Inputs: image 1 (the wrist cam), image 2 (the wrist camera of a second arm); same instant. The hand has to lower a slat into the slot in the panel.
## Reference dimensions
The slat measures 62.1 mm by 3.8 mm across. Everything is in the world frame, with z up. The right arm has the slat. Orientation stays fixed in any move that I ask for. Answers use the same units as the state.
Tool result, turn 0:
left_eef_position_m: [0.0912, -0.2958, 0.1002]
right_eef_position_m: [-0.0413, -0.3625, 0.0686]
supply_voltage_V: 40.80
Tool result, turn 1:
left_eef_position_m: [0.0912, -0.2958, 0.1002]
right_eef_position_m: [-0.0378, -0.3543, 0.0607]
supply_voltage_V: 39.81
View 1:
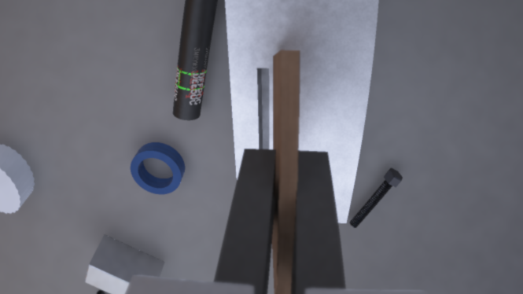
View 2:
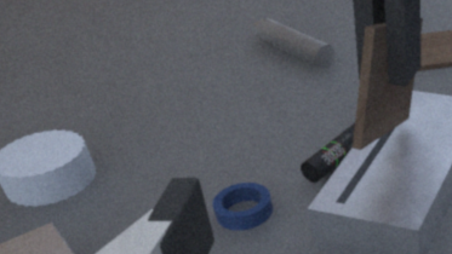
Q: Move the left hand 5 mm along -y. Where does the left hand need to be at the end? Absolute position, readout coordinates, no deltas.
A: [0.0912, -0.3008, 0.1002]
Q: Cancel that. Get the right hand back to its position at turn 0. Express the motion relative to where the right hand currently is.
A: [-0.0035, -0.0082, 0.0079]
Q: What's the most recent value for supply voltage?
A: 39.81 V
